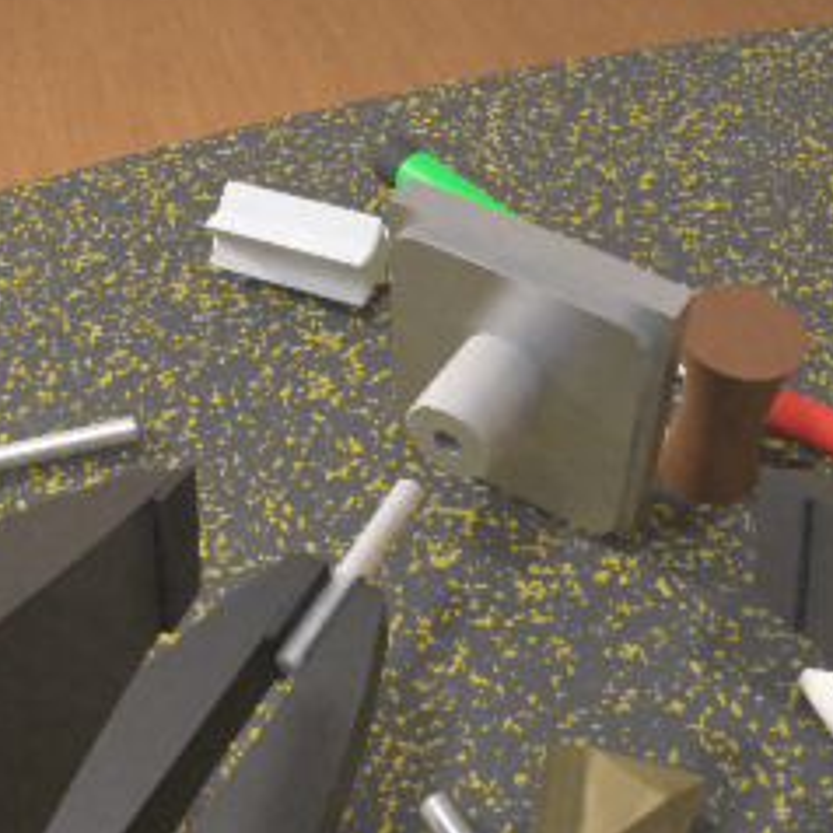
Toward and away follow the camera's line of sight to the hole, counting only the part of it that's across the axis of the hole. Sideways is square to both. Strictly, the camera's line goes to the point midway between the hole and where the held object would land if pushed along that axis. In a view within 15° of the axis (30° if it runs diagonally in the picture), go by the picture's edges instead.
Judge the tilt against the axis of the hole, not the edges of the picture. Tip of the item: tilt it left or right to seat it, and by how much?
Right by 3°
